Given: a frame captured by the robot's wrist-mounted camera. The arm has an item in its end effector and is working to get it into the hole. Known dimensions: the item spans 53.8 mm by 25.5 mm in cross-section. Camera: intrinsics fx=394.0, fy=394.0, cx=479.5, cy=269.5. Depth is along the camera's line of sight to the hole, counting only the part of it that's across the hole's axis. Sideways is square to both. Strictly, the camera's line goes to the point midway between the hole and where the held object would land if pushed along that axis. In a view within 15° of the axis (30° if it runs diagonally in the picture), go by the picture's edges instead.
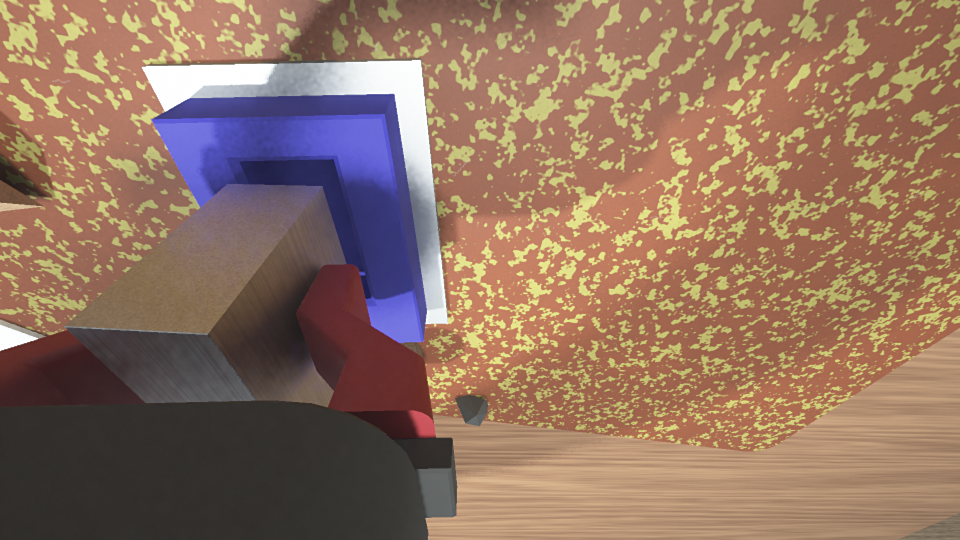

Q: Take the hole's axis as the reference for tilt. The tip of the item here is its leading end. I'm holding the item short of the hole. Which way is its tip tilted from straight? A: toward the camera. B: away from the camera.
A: A
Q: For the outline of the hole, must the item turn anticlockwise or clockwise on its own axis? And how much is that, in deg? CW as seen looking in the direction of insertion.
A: 0 degrees
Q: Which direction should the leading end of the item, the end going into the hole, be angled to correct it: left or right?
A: left
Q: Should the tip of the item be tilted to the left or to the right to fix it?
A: The tip should be tilted to the left.
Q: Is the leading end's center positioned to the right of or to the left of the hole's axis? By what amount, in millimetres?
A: right, 1.2 mm
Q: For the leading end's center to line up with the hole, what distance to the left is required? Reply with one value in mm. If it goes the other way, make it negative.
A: 1.2
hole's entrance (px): (312, 243)
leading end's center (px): (306, 264)
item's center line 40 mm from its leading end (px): (234, 377)
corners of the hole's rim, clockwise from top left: (235, 164), (331, 162), (370, 302), (298, 304)
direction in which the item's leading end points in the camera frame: [0.08, -0.65, 0.75]
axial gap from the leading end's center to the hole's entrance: 10.1 mm
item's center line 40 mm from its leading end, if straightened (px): (249, 377)
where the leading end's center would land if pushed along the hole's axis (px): (316, 244)
